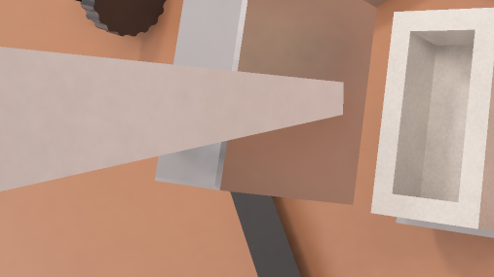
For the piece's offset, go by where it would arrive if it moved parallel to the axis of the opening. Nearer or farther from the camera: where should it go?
farther
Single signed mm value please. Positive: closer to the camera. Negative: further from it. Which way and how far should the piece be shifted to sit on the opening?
-2
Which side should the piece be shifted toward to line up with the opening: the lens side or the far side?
the far side
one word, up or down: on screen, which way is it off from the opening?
down
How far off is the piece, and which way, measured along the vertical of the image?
5 mm toward the bottom
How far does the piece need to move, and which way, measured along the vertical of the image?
5 mm toward the top
